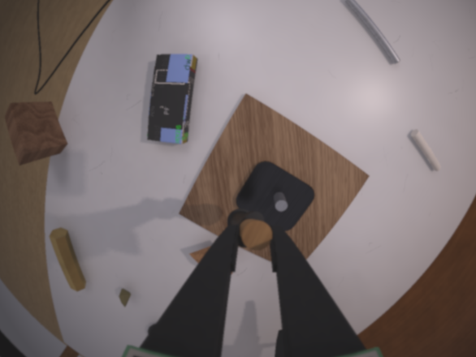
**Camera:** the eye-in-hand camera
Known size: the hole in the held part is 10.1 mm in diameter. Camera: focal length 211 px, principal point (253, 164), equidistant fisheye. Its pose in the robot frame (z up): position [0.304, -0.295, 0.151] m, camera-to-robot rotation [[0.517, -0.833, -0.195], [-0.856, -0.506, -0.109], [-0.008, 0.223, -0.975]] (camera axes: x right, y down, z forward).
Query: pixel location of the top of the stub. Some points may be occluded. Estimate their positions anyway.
(281, 205)
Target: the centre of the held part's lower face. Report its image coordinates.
(240, 221)
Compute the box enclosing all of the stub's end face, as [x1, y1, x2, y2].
[275, 200, 287, 211]
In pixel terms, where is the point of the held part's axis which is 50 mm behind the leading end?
(249, 229)
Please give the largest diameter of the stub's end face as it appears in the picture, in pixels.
12 px
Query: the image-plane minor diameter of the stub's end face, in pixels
11 px
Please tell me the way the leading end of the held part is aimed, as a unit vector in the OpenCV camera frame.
[-0.16, 0.19, 0.97]
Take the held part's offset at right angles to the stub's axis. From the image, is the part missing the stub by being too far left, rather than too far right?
Yes
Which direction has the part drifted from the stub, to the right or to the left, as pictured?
It has drifted to the left.
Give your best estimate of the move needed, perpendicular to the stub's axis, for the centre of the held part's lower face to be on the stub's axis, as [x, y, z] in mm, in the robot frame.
[23.3, -22.5, 0.0]
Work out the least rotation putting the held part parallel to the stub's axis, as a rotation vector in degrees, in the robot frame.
[4, -25, 0]
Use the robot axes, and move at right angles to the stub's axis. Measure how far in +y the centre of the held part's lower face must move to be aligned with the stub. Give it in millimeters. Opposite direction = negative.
-22.5
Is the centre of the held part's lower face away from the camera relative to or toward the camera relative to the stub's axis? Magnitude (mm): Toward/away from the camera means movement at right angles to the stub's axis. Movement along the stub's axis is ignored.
away, 6.2 mm
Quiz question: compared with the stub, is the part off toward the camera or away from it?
Away from it
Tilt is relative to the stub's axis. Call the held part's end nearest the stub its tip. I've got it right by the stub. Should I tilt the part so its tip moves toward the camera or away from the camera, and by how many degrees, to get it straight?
Tip toward the camera, 23°
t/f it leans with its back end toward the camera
true
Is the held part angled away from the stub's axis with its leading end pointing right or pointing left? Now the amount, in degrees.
left, 11 deg
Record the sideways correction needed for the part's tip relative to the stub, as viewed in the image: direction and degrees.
Right, 11°
